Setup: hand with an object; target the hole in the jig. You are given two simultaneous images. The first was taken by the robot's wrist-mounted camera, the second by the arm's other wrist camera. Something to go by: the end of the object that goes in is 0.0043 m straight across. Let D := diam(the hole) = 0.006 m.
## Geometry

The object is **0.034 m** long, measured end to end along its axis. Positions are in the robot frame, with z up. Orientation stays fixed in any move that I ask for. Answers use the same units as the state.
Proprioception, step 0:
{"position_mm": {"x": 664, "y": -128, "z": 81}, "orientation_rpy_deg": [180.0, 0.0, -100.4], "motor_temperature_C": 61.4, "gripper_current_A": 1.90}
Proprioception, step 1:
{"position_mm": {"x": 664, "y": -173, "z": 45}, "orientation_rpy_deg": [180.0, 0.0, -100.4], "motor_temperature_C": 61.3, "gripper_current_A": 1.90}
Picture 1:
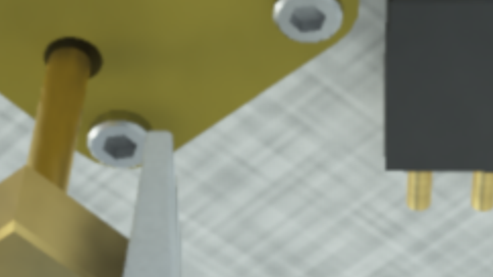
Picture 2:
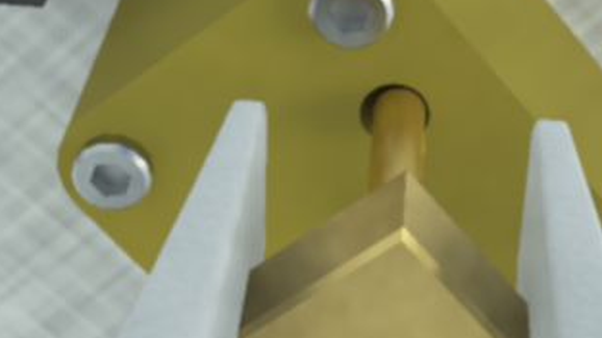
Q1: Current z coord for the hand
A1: 45 mm
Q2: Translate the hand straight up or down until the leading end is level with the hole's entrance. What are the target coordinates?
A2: {"x": 664, "y": -173, "z": 45}
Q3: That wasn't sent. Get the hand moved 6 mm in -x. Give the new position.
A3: {"x": 658, "y": -173, "z": 45}
